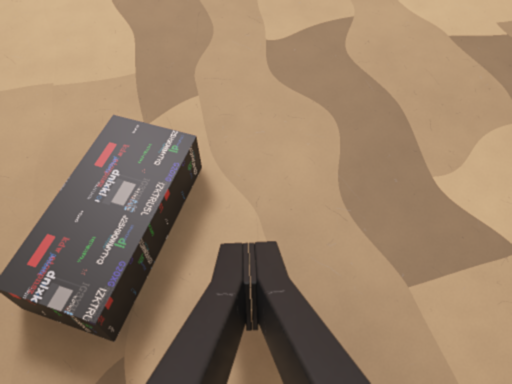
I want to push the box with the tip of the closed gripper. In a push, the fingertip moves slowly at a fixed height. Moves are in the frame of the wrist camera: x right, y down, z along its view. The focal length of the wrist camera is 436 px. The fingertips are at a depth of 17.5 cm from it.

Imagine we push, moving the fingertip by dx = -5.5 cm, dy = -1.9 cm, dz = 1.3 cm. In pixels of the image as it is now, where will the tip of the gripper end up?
(121, 213)

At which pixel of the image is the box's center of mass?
(113, 217)

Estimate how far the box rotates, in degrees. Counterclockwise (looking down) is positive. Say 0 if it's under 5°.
0
